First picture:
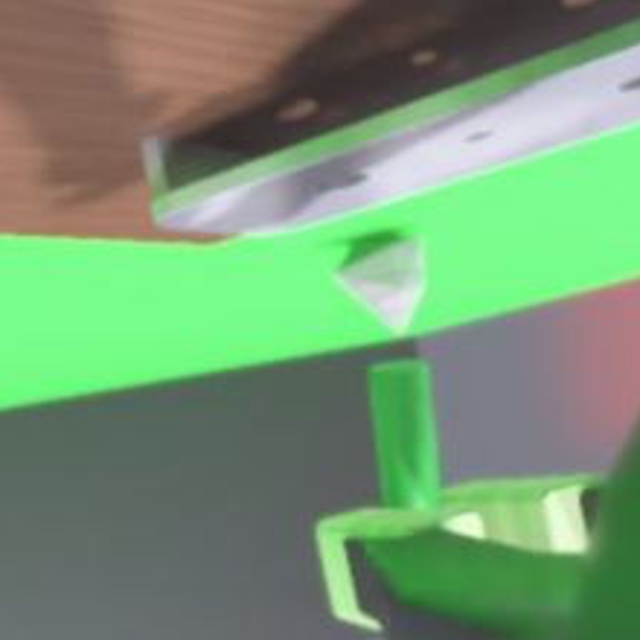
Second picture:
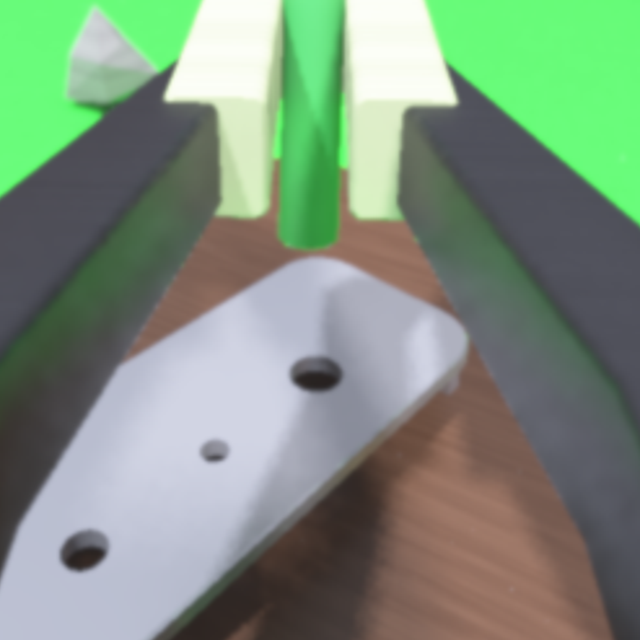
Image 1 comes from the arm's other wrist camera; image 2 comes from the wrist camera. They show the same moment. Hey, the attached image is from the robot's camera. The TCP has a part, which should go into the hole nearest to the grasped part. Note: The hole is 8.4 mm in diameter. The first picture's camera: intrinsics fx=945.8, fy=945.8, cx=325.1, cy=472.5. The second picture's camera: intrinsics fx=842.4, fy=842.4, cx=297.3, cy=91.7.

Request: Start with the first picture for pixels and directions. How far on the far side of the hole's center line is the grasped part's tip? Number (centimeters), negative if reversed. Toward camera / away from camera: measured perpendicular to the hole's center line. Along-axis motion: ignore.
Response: -0.36
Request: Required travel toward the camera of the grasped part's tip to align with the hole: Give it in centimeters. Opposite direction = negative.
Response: -0.36
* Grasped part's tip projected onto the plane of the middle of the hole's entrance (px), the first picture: (360, 173)
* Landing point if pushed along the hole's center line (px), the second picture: (306, 394)
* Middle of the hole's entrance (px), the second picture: (315, 373)
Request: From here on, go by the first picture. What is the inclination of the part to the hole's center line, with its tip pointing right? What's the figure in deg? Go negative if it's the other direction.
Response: 4
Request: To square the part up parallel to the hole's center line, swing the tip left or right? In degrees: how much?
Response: Left, 4°
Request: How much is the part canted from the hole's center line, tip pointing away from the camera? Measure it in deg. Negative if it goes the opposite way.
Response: -9
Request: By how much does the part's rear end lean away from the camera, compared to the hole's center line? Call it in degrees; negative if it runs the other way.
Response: 9
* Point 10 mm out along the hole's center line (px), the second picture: (316, 320)
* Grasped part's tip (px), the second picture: (308, 239)
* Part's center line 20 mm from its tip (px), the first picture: (413, 501)
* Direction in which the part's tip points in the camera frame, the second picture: [-0.02, 0.98, 0.21]
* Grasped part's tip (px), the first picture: (397, 365)
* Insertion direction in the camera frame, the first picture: [-0.20, -0.98, -0.08]
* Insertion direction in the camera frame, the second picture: [-0.01, 0.93, 0.37]
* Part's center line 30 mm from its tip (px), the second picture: (313, 22)
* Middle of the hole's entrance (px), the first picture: (340, 183)
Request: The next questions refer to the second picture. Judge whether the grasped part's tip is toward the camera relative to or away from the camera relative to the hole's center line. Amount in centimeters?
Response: Toward, 0.45 cm
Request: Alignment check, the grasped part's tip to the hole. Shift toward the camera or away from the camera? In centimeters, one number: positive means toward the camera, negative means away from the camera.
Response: -0.45
